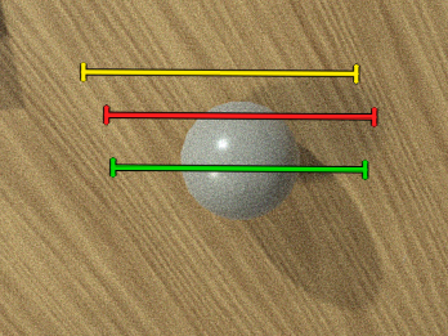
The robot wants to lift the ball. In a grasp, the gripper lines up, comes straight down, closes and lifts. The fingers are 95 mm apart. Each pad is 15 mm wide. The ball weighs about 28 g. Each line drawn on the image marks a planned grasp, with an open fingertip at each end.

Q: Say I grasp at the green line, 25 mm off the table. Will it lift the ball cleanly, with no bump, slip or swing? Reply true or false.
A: true
